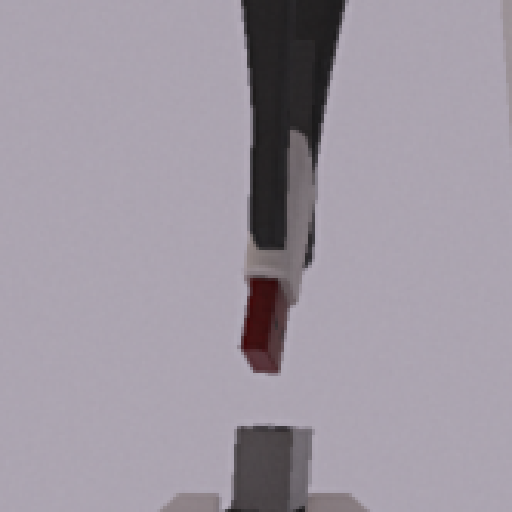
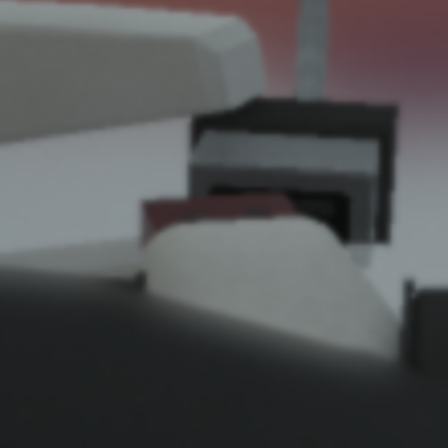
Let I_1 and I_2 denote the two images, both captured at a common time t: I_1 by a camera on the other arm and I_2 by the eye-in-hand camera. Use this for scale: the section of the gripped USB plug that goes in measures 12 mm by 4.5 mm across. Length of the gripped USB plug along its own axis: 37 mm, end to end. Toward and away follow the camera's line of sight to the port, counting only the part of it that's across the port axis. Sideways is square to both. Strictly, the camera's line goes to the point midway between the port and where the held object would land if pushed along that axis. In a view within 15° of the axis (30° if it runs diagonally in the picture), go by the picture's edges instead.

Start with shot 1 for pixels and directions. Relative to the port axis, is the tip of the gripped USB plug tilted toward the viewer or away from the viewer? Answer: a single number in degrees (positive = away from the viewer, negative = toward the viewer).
-16
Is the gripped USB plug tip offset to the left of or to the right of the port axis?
Left
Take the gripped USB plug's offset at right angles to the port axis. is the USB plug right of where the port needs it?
no
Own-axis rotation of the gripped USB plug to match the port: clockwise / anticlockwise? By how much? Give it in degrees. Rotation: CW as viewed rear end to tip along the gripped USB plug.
Clockwise, 1 degree
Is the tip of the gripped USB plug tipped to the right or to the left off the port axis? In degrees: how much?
Left, 5 degrees
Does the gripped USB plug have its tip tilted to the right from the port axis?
No
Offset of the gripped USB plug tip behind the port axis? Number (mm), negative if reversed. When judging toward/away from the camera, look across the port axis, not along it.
-4
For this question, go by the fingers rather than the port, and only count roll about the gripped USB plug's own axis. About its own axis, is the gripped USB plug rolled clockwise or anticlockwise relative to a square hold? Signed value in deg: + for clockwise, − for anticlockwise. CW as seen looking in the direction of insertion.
0
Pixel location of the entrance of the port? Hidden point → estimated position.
[275, 426]
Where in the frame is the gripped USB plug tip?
[259, 362]
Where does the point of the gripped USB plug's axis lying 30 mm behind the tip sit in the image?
[286, 187]
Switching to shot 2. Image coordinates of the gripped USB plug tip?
[212, 220]
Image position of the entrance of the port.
[278, 217]
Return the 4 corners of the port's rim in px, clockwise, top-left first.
[208, 184], [351, 193], [349, 249], [206, 241]
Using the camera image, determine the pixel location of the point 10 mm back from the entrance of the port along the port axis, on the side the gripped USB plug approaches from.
[268, 248]
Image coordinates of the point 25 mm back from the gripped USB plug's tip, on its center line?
[274, 322]
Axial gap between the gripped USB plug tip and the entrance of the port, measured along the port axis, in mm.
10 mm
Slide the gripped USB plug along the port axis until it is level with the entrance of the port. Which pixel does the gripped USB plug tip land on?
[226, 190]
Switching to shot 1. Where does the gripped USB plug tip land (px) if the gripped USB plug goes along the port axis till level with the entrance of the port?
[256, 426]
